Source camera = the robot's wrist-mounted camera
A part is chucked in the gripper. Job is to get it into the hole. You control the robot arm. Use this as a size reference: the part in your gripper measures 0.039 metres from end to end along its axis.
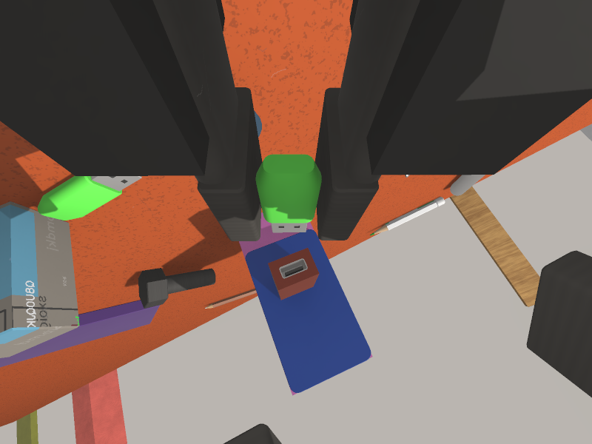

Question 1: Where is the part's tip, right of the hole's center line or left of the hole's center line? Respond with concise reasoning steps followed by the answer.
Tip at (289, 226), hole at (293, 268)
Gap along the axis ≈ 43.9 mm
Pushed straight in, it lands at (289, 258)
Its miss has a component of 3.7 px left
Scale that way ≈ 1.97 px/mm
Offset = 3.7 / 1.97 = 1.9 mm
Answer: Left
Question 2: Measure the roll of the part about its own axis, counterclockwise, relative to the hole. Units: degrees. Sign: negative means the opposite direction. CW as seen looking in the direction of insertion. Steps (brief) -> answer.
Across its tip, its midline runs from (272, 227) to (305, 226)
Matched to the hole, that would run from (273, 232) to (304, 221)
So it's rolled about 21° clockwise
Answer: -21
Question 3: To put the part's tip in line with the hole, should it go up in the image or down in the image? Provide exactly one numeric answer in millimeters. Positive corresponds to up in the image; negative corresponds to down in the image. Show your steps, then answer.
Tip at (289, 226), hole at (293, 268)
Gap along the axis ≈ 43.9 mm
Pushed straight in, it lands at (289, 258)
Its miss has a component of 10.0 px up in the image
Scale that way ≈ 1.94 px/mm
Offset = 10.0 / 1.94 = 5.2 mm
Answer: -5.2
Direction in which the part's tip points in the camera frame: [-0.02, 0.38, 0.92]
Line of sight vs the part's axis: 21 degrees
